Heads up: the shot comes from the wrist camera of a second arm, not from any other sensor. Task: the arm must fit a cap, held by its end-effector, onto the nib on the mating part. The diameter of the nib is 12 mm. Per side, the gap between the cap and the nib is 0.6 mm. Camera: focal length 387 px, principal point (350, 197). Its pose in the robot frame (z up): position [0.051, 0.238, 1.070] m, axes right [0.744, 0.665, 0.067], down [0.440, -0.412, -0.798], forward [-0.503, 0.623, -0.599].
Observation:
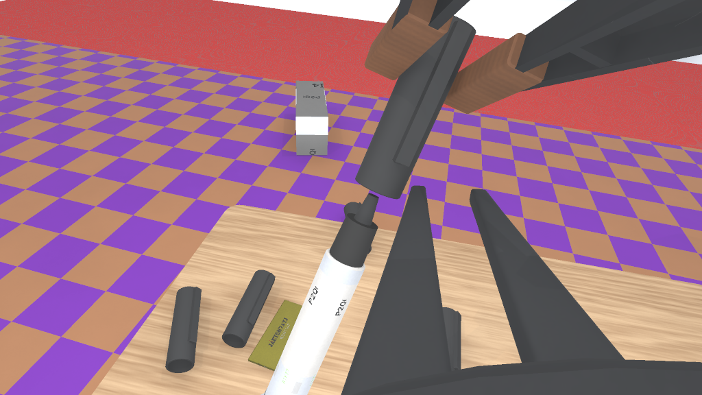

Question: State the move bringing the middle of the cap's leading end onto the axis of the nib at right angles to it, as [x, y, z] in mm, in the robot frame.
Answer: [0.9, -1.8, 1.0]

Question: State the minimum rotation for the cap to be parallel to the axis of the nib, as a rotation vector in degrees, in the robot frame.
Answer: [0, 0, 0]

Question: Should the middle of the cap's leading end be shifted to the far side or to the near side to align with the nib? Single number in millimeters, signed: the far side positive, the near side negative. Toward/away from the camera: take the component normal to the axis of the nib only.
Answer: -2.2

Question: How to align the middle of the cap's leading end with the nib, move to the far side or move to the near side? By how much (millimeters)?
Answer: 2.2 mm to the near side

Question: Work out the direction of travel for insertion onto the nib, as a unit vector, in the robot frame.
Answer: [0.00, -0.49, -0.87]

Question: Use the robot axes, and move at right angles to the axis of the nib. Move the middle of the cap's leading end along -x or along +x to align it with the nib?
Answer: +x

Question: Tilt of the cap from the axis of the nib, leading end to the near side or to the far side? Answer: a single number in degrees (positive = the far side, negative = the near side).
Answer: 0

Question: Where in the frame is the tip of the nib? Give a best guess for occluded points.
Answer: (373, 195)

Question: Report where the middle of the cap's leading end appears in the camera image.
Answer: (377, 188)

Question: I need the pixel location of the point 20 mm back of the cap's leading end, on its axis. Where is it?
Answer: (403, 129)

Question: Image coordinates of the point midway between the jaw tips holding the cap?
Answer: (421, 79)

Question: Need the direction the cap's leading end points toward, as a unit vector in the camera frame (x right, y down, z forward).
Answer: [-0.39, 0.90, 0.22]

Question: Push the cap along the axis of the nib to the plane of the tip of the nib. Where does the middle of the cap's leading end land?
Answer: (374, 194)

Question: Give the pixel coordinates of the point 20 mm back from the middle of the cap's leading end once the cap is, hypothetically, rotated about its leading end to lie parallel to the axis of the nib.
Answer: (403, 129)
